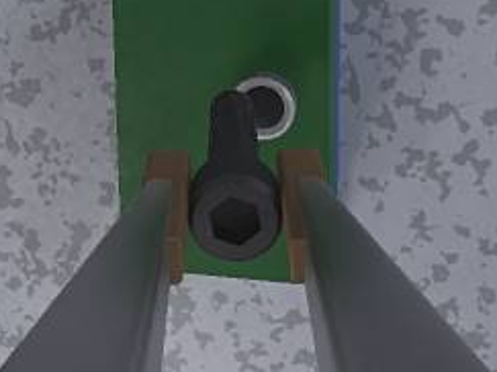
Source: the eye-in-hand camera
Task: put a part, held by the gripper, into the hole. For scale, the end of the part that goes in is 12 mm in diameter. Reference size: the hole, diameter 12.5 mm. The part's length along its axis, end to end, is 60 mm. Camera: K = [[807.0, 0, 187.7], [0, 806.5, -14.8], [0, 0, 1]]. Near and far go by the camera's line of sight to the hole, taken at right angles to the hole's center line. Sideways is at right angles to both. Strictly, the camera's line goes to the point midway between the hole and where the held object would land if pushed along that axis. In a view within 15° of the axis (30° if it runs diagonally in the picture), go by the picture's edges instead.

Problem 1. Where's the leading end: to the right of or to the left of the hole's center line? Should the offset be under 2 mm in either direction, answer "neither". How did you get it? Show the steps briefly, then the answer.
Leading end at (232, 109), hole at (261, 109)
Gap along the axis ≈ 10.8 mm
Pushed straight in, it lands at (238, 98)
Its miss has a component of 25.4 px to the left
Scale that way ≈ 3.64 px/mm
Offset = 25.4 / 3.64 = 7.0 mm
=> left
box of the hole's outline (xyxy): [239, 87, 283, 130]
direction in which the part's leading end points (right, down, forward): [0.04, -0.21, 0.98]
